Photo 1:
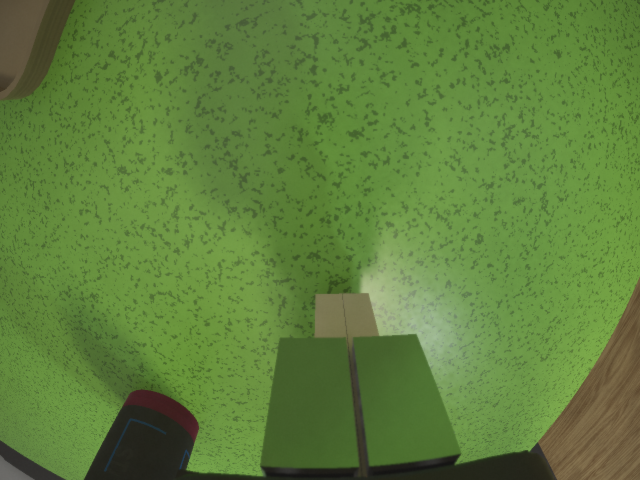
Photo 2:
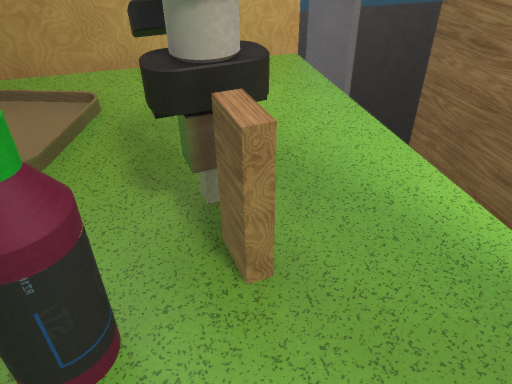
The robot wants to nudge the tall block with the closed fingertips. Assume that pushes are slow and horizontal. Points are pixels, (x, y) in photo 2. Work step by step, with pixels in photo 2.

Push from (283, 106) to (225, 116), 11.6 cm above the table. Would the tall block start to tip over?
Center of mass: (244, 190)
The push is 11.6 cm up, and the edge of the base is 1.0 cm past the center of mass.
Tipping takes table friction over about 0.1, and most tables have more.
Answer: Yes.
